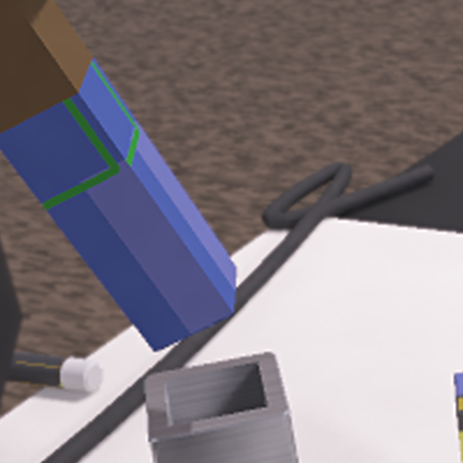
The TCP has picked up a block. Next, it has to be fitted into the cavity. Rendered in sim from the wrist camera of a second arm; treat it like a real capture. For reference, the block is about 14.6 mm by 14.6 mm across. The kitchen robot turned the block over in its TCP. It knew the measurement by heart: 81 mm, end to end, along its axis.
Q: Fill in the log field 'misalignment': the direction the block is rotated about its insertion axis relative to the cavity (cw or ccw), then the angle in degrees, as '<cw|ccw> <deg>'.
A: cw 9.4
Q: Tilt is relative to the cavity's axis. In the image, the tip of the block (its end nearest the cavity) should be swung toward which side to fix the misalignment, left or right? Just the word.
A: left
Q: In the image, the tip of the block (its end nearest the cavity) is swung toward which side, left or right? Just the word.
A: right
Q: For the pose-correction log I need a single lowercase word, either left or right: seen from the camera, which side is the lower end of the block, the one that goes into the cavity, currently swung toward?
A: right
